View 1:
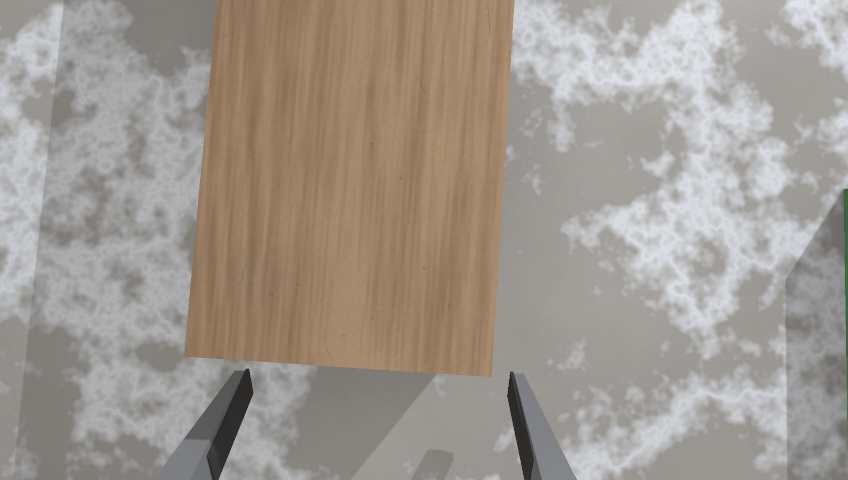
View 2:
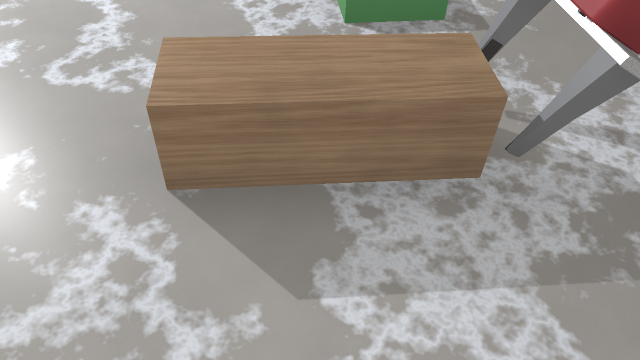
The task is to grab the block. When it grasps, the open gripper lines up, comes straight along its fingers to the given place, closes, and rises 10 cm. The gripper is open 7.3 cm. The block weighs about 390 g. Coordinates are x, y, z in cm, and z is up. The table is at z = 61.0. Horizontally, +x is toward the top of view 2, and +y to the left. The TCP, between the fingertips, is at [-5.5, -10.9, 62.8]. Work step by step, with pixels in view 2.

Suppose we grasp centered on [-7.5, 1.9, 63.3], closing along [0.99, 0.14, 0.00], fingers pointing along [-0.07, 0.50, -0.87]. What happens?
Open fingertips: [270, 83] and [280, 162]
Their height above the table: 2.3 cm
Way in: clear.
The fingers overlap it by 4.2 cm from their tips.
Width at the pads: 6.4 cm
Once gripped, the pads press on it head-on.
Weight: about 390 g
Center of mass: [324, 108]
The pads can hold that.
Answer: It's held firmly, and lifts cleanly.
